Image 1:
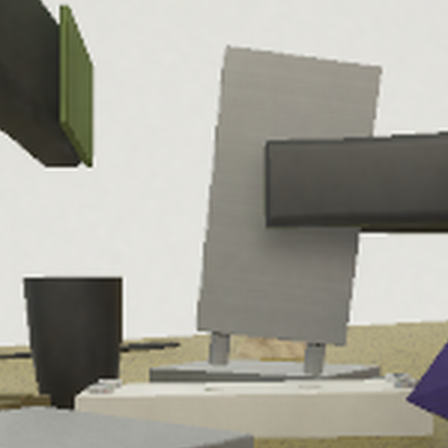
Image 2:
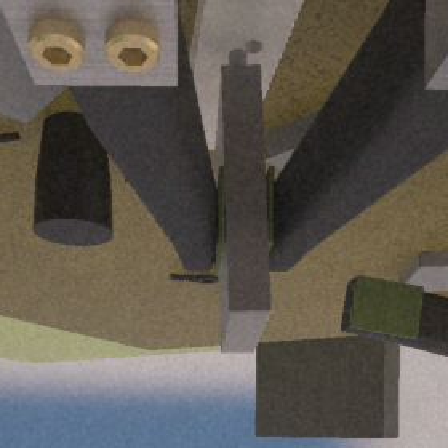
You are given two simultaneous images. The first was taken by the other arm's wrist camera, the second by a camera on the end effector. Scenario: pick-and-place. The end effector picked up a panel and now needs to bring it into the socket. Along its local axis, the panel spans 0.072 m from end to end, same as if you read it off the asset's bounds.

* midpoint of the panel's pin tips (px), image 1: [265, 369]
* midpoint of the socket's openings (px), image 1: [261, 388]
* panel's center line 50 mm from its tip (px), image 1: [290, 157]
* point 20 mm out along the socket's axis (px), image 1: [259, 304]
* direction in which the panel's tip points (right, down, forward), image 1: [-0.11, 0.98, 0.17]
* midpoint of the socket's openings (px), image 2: [244, 74]
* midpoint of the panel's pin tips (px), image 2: [234, 86]
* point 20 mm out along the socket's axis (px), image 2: [243, 145]
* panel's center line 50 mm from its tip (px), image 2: [240, 257]
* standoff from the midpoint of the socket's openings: 4.2 mm
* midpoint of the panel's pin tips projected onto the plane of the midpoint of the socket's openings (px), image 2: [234, 71]
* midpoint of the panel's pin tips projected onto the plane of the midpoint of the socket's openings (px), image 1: [265, 387]

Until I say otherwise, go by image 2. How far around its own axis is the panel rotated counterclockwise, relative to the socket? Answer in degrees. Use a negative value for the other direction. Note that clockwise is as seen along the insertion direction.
6

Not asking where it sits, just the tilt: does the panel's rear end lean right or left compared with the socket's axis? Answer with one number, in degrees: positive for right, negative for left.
2

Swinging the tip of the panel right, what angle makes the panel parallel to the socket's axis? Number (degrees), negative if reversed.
2

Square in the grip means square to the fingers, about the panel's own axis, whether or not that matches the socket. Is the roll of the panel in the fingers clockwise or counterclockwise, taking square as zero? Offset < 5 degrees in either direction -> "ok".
ok

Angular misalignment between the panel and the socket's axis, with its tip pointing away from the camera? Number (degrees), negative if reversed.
7

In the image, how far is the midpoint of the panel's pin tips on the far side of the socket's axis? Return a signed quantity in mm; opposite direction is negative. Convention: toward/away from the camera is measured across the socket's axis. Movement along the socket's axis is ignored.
-1.6

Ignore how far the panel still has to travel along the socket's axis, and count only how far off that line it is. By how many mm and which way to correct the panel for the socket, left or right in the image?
2.8 mm right

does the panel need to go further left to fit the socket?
no

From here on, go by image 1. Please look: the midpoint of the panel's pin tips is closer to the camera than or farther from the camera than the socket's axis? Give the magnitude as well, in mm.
farther, 3.0 mm

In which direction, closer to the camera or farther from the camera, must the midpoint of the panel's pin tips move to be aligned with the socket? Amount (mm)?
closer, 3.0 mm
